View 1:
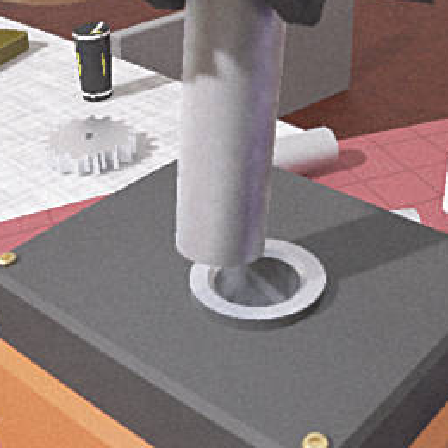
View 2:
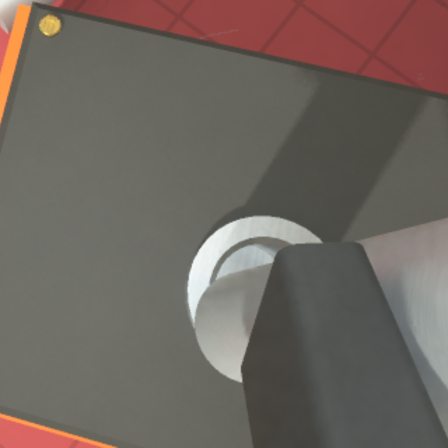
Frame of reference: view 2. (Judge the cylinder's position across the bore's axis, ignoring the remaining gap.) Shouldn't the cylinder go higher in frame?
Yes
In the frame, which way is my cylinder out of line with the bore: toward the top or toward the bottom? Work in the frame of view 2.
bottom
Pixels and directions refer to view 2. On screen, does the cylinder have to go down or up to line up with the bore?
Up
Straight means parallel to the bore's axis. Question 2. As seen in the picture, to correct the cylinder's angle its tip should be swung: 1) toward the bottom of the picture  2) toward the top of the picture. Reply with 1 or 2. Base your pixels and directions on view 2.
2
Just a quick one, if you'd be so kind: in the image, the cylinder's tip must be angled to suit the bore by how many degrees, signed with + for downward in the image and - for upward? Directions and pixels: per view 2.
-7°
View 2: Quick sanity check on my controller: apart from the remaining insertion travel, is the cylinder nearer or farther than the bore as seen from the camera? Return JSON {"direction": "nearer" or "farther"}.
{"direction": "nearer"}
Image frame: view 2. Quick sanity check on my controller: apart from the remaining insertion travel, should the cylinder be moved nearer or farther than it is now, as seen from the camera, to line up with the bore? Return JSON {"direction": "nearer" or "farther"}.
{"direction": "farther"}
